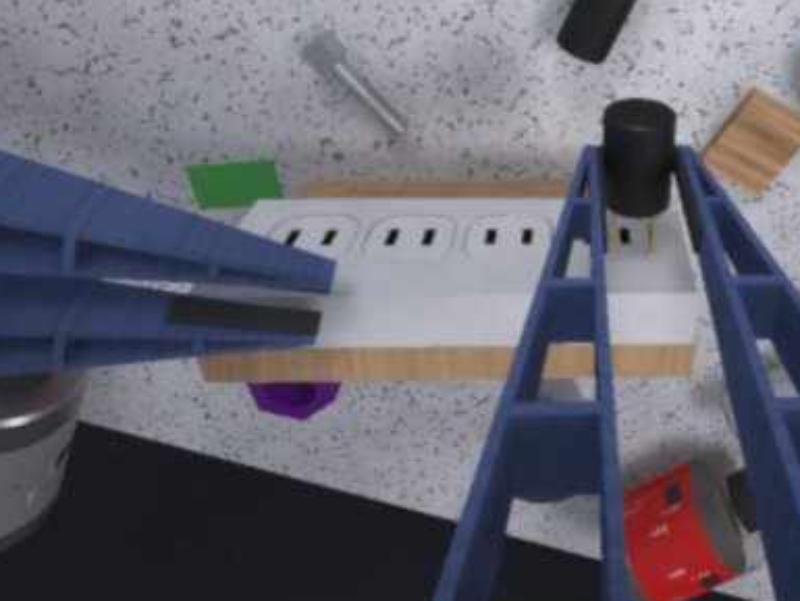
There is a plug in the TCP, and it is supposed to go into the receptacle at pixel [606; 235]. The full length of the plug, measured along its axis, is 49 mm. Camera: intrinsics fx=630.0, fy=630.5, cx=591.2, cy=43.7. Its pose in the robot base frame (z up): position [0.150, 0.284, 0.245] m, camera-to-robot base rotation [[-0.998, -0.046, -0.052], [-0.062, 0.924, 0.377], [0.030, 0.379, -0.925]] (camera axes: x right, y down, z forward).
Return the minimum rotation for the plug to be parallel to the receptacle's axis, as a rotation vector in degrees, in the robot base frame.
[-2, 0, 0]

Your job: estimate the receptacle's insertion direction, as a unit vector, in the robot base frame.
[-0.04, 1.00, 0.00]

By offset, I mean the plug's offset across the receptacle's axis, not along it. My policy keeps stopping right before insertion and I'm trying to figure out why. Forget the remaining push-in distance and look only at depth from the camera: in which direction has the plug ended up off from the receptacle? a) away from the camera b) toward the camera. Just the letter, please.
b

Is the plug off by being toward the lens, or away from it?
Toward the lens, 14.6 mm.

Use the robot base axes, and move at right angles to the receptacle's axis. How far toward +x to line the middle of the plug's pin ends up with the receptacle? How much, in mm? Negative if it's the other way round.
7.4

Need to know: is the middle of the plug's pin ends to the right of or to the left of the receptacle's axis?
Right

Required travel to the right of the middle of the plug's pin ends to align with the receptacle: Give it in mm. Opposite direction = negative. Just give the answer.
-8.9

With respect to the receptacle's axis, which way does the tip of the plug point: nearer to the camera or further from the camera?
Nearer
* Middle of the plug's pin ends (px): [632, 248]
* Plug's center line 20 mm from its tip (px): [635, 195]
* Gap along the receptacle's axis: 7.6 mm
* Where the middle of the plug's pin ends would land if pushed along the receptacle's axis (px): [631, 266]
